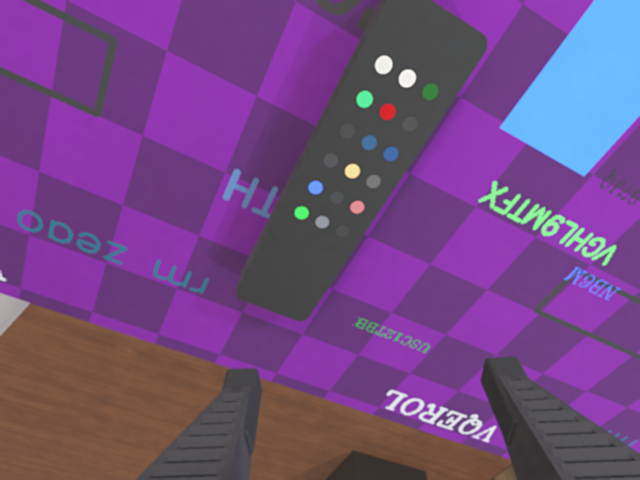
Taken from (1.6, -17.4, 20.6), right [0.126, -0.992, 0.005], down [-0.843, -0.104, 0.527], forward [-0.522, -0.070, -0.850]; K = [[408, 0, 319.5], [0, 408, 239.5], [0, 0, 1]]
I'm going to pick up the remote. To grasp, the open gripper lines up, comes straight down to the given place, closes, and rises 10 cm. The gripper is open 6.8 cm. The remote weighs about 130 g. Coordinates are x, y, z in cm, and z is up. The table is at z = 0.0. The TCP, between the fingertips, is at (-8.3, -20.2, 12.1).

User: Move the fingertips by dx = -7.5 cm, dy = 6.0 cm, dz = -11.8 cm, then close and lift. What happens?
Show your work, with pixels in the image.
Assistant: Open fingertips: (183, 299) and (288, 294)
Their height above the table: 0.3 cm
Way in: a finger hits the remote at (288, 316).
Answer: A finger hits the remote on the way in.
